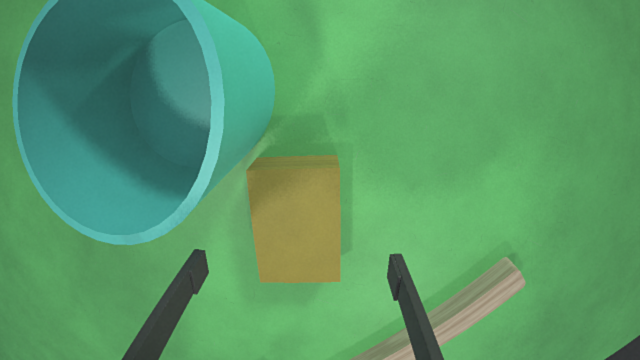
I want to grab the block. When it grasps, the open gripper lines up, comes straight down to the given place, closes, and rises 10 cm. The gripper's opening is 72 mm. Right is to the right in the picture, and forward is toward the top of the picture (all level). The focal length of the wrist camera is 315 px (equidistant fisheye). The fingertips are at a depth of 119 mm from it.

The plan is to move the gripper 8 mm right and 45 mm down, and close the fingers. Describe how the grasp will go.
It's held firmly, and lifts cleanly.
